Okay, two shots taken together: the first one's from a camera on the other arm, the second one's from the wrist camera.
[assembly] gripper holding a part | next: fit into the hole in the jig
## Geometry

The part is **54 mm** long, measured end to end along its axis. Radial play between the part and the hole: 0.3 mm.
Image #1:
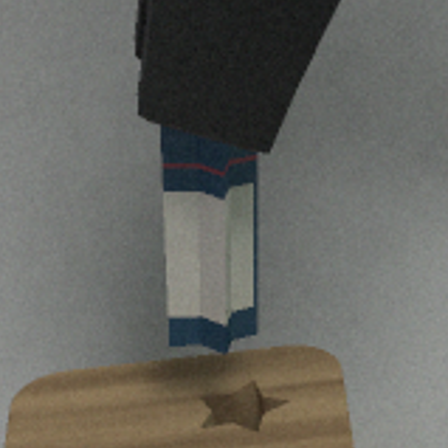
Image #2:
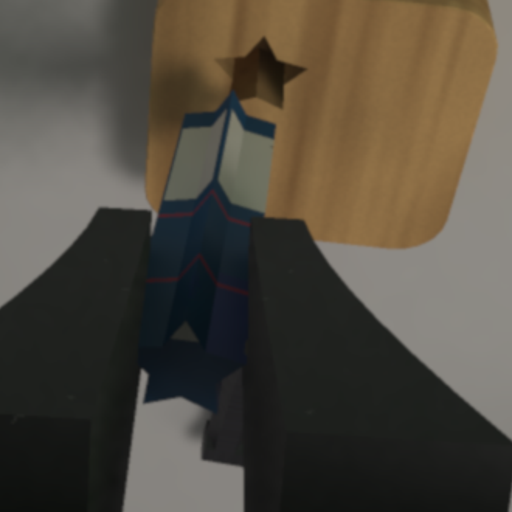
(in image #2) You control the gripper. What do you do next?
Swing the part's tail end 3 degrees right and 8 degrees to the far side, pivoting on its tip. Shift the part 4.0 mm right and 2.8 mm to the near side. Then push it straight in.
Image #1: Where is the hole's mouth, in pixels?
[240, 407]
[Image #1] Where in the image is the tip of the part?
[209, 333]
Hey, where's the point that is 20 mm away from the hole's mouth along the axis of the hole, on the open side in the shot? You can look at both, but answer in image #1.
[219, 293]
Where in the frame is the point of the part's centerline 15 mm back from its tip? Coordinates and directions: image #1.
[206, 240]
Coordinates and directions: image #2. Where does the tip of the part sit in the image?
[229, 131]
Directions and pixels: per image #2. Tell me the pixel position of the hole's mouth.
[259, 76]
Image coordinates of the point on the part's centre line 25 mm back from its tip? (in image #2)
[211, 224]
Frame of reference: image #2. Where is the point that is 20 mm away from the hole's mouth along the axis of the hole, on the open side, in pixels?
[253, 156]
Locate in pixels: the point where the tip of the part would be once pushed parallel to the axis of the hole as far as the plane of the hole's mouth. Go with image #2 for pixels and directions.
[233, 87]
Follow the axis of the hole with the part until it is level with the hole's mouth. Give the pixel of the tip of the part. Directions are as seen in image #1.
[220, 396]
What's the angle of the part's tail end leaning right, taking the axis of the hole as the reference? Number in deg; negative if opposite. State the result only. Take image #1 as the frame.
9
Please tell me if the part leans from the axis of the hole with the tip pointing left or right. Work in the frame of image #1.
Left
